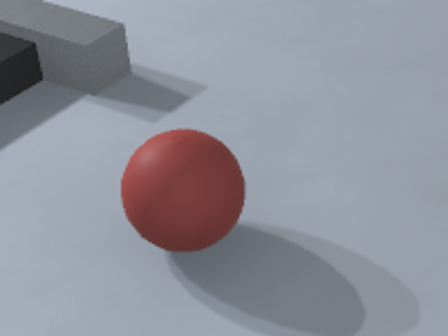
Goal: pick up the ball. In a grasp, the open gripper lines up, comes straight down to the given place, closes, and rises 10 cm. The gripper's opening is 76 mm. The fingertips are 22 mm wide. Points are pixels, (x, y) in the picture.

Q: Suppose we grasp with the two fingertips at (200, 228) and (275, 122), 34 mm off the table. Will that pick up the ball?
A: No.
